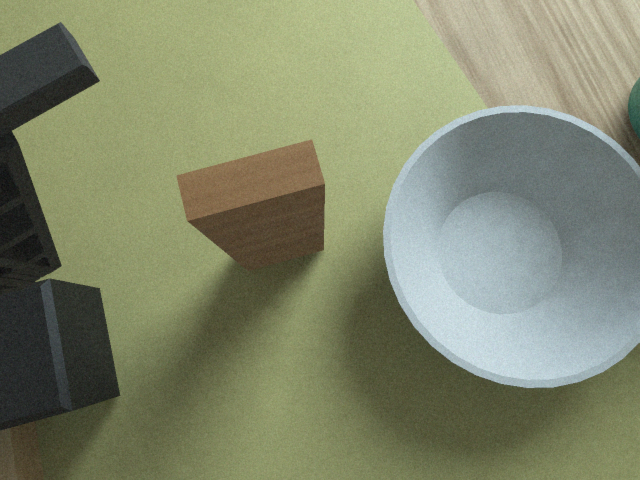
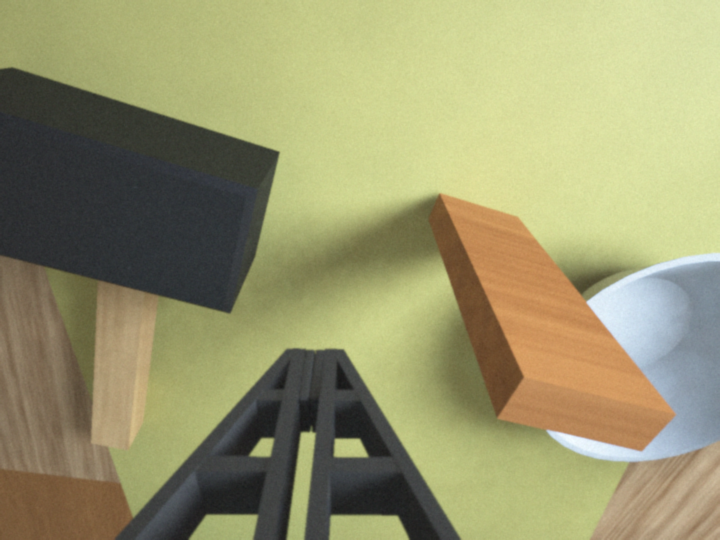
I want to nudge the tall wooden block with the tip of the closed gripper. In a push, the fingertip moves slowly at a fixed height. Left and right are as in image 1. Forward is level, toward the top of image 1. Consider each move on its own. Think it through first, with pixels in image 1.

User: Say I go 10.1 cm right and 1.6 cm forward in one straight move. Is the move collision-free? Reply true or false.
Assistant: Path of the gripper's tip: [33, 263] to [370, 209]
Height above the table: 12.5 cm to 12.5 cm
After 4.1 cm, a finger hits the tall wooden block at [187, 220].
Answer: false

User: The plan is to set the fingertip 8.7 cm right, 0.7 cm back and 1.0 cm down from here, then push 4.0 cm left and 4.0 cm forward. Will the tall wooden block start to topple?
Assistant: Center of mass: [271, 223]
Path: [325, 288] to [204, 168]
The push is 11.5 cm up, and the edge of the base is 0.9 cm past the center of mass.
Tipping takes table friction over about 0.1, and most tables have more.
Answer: Yes

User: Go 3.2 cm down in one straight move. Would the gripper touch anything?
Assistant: Path of the gripper's tip: [33, 263] to [82, 274]
Height above the table: 12.5 cm to 9.3 cm
Nothing is in the way.
Answer: No.
